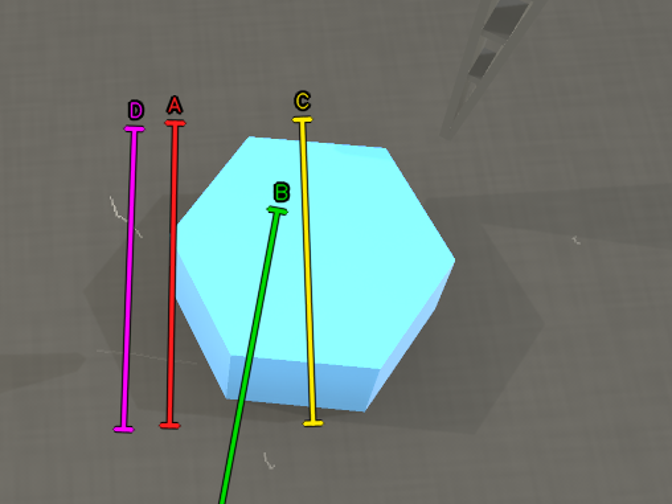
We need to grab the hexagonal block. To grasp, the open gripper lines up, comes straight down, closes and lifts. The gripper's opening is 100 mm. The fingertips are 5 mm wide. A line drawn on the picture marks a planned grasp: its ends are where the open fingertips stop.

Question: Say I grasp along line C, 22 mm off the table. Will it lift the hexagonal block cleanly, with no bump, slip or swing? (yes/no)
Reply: yes
